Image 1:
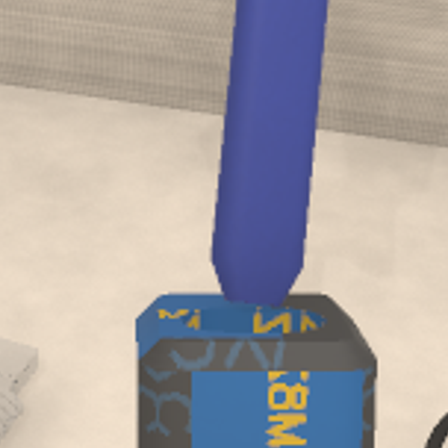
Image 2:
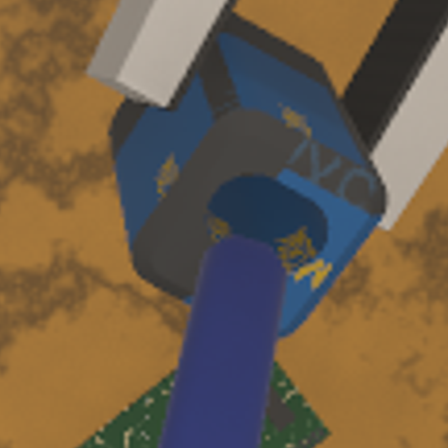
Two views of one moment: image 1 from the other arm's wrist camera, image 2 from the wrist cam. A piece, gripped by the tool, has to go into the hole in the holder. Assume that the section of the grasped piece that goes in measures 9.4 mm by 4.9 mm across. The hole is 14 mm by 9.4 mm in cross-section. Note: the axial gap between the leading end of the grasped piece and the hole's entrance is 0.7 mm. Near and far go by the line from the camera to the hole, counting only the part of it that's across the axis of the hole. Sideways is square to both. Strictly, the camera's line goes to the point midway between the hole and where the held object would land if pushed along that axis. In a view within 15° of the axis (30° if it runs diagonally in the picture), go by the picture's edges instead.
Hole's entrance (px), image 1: [253, 319]
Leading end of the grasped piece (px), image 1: [252, 303]
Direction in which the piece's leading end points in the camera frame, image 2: [0.27, -0.60, 0.75]
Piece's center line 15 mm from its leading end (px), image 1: [267, 153]
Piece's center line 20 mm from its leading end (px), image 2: [228, 351]
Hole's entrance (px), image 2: [267, 223]
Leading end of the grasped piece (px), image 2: [248, 250]
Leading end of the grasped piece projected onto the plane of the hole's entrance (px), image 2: [247, 247]
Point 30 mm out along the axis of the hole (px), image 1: [257, 4]
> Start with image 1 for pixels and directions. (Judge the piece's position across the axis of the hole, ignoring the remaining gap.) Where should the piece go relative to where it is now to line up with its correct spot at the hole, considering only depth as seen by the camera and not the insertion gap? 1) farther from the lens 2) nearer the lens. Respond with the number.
2
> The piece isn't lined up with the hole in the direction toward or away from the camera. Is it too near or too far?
Too far
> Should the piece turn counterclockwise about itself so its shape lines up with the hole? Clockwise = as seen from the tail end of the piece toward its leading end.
No
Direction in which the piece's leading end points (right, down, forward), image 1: [-0.10, 0.99, -0.07]
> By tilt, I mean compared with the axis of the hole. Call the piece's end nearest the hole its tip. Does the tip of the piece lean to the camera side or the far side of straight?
It leans to the camera side, by 14°.
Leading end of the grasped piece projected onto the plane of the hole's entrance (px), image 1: [252, 311]
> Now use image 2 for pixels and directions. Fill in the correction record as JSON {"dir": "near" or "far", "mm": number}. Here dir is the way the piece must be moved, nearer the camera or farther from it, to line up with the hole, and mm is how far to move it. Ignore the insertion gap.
{"dir": "near", "mm": 2.0}
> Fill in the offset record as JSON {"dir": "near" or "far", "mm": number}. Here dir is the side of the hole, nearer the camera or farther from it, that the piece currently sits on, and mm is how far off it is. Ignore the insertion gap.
{"dir": "far", "mm": 2.0}
